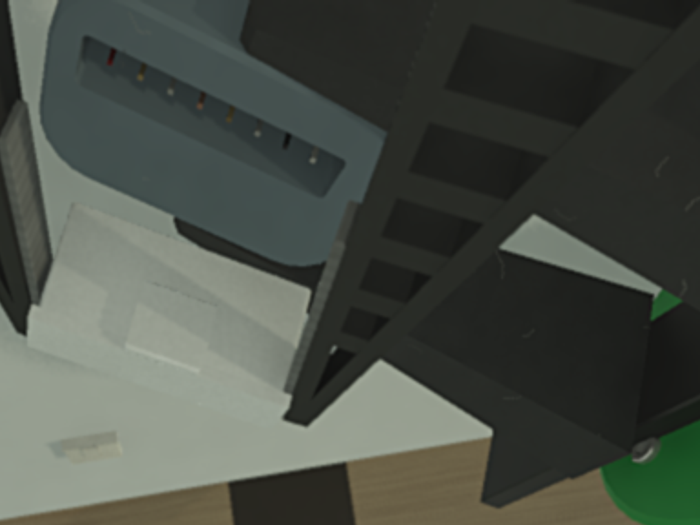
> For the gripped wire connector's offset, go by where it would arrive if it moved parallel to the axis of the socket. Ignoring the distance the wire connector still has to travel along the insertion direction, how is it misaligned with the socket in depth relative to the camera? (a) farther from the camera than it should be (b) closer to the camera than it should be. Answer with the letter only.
a
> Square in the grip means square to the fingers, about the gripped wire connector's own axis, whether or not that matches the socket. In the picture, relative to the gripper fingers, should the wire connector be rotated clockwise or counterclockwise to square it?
It should be rotated counterclockwise.
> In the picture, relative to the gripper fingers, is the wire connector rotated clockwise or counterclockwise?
It's rotated clockwise.
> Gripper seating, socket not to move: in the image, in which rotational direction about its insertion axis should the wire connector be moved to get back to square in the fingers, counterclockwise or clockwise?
Counterclockwise
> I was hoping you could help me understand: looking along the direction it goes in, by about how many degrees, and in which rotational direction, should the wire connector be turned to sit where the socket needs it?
4° clockwise
